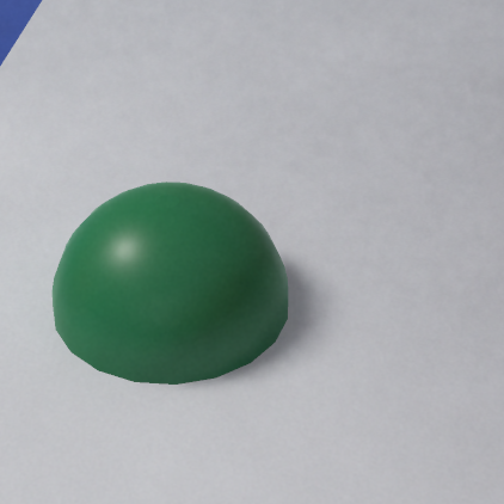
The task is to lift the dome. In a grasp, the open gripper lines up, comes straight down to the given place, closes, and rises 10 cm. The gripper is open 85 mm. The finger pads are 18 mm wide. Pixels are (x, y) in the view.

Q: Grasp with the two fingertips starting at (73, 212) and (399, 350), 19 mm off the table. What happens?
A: It slips out of the fingers as they lift.
